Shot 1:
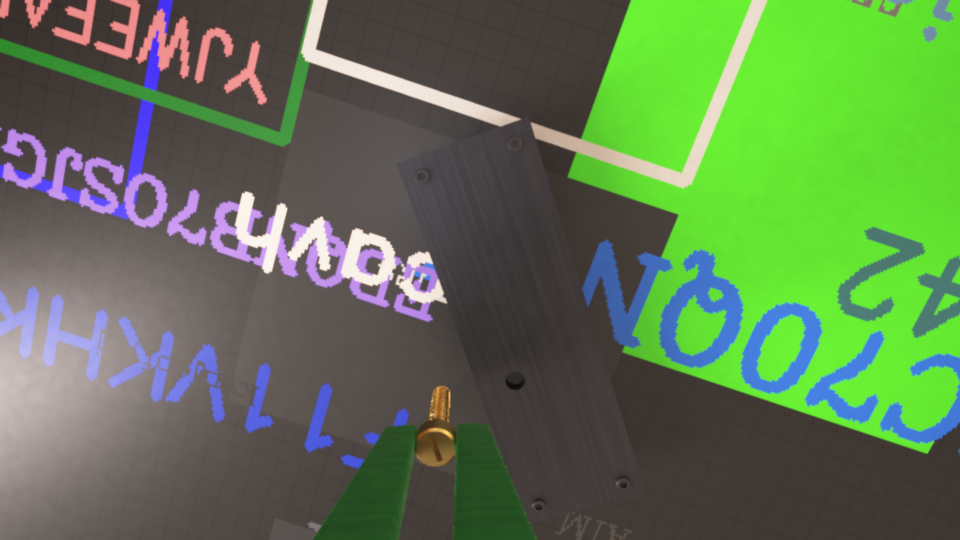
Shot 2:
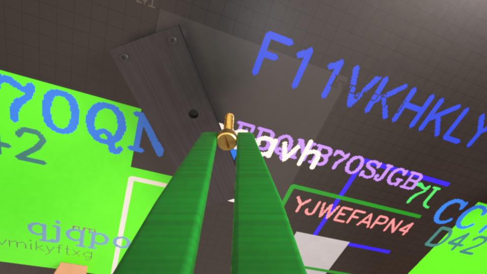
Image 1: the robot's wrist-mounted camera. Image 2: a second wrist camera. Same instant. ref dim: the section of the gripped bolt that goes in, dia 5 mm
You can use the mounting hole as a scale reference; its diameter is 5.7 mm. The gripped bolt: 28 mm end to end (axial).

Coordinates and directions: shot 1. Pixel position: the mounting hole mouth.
x=515, y=381
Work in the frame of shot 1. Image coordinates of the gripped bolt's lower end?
x=441, y=393
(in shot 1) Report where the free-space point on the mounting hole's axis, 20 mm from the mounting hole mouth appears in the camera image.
x=516, y=413
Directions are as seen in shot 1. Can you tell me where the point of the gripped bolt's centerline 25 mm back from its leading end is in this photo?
x=436, y=440
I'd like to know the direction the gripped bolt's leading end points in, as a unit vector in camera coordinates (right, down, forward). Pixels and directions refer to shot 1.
[-0.03, -0.19, 0.98]
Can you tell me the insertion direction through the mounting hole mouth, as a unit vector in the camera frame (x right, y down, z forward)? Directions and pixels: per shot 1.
[0.05, -0.19, 0.98]
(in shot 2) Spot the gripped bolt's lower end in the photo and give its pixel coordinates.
x=229, y=117
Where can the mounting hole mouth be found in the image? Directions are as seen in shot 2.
x=193, y=113
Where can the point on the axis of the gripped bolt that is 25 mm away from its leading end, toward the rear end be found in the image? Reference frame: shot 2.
x=227, y=138
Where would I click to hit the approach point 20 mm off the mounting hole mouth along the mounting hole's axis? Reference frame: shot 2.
x=189, y=129
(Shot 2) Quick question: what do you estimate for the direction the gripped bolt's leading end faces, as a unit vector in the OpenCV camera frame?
[0.00, -0.47, 0.88]
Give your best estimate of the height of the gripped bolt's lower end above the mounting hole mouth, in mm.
7 mm
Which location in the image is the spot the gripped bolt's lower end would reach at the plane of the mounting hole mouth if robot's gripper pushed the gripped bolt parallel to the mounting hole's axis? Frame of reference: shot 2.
x=229, y=112
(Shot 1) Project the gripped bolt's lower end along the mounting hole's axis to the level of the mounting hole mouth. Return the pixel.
x=444, y=382
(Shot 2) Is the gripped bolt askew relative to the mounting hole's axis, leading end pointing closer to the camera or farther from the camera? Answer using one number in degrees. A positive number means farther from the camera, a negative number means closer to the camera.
-1
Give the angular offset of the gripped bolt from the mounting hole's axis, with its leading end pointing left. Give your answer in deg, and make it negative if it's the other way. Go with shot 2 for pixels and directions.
-4
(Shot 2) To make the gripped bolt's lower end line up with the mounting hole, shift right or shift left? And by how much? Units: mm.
Left, 20 mm
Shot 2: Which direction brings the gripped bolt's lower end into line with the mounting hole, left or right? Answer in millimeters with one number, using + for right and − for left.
-20
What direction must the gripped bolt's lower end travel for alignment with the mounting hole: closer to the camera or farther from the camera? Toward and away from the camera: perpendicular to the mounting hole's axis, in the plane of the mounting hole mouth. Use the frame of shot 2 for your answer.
Farther
